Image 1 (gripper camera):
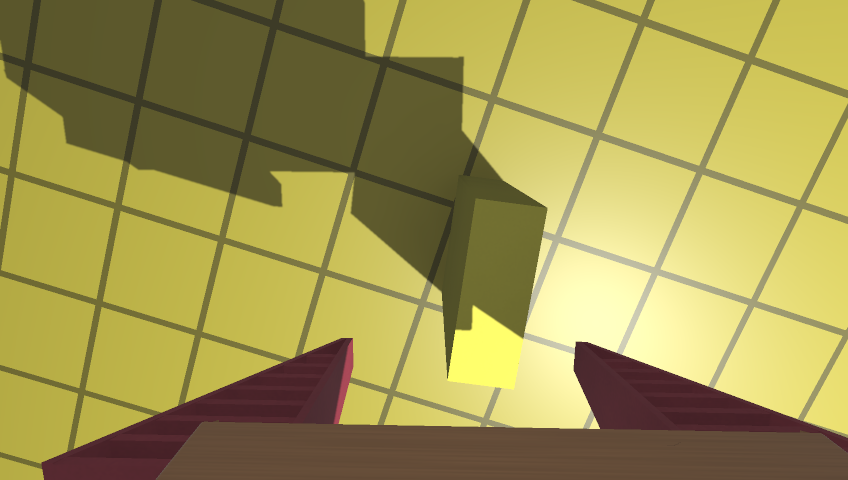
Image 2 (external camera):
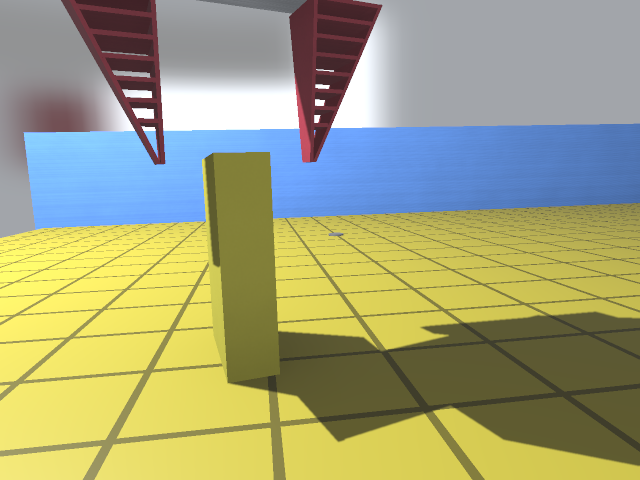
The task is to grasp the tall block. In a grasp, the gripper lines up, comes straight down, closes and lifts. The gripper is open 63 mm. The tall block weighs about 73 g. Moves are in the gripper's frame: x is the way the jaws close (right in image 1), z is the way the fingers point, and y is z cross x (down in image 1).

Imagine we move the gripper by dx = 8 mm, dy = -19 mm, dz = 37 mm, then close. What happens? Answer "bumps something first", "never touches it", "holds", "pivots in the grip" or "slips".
holds

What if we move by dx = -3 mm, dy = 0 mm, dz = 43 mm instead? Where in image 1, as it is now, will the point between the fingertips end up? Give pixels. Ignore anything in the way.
(447, 303)

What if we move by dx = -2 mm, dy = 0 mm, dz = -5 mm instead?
(458, 362)
